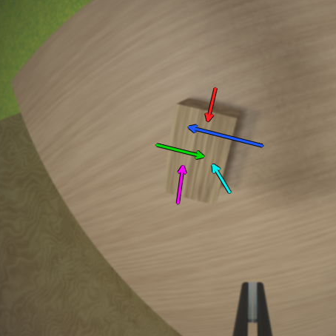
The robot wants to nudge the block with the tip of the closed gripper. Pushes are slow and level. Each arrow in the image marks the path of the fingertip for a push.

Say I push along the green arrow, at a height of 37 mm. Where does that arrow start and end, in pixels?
From (157, 144) to (202, 156)

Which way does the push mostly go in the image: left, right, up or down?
right

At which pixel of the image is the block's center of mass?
(200, 150)

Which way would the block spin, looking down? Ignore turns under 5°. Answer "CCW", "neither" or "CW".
neither
